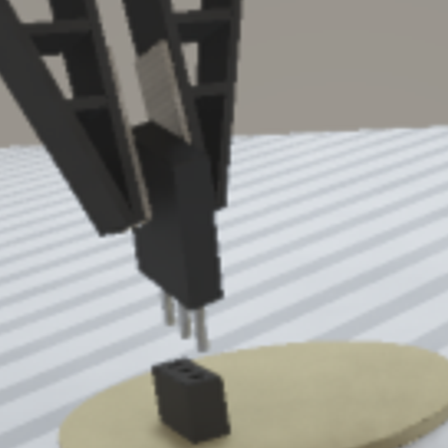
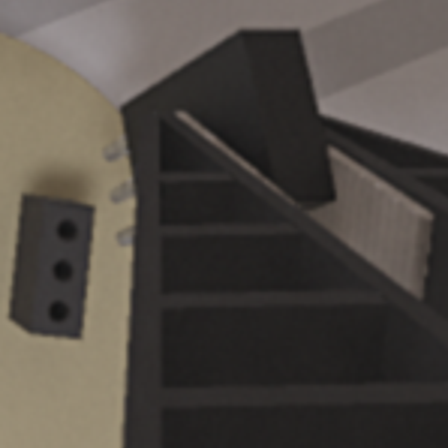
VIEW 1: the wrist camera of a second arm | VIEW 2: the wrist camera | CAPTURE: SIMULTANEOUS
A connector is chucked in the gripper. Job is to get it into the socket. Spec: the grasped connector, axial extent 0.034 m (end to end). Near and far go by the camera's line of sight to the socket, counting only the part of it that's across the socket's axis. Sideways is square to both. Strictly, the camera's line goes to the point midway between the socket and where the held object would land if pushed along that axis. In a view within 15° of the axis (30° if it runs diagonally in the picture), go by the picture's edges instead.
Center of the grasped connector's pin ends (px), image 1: (186, 335)
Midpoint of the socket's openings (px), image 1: (185, 369)
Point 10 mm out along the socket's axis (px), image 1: (176, 313)
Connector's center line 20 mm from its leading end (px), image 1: (173, 227)
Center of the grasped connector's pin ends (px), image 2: (116, 195)
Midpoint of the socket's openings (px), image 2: (64, 270)
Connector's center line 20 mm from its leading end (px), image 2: (206, 152)
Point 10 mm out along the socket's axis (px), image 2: (92, 284)
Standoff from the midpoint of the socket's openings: 8.5 mm
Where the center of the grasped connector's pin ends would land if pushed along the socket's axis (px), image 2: (91, 189)
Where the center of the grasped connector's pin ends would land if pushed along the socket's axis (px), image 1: (194, 386)

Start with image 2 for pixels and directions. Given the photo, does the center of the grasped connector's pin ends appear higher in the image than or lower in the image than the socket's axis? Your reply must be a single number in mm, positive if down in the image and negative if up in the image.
-10.8

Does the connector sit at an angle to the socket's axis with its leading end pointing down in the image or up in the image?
Down

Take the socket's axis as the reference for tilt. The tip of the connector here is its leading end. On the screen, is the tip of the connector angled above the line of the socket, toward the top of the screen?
No

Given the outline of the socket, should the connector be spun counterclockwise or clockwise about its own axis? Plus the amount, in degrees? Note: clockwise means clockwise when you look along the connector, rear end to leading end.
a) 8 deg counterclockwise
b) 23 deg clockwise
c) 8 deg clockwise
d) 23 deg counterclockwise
c

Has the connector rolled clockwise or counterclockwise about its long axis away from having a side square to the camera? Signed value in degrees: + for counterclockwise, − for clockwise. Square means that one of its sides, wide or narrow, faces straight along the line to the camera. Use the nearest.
-22

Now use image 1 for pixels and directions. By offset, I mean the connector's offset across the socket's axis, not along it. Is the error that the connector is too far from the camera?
No

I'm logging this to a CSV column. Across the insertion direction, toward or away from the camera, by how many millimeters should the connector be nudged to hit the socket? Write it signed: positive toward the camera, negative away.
-10.8
